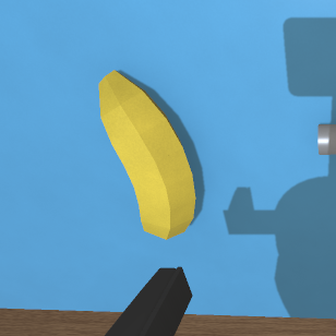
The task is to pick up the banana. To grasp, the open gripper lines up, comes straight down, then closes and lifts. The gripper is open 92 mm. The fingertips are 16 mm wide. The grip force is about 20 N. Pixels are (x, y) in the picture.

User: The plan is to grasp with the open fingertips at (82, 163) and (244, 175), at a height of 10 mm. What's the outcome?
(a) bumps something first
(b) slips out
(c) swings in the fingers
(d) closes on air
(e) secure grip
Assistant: e
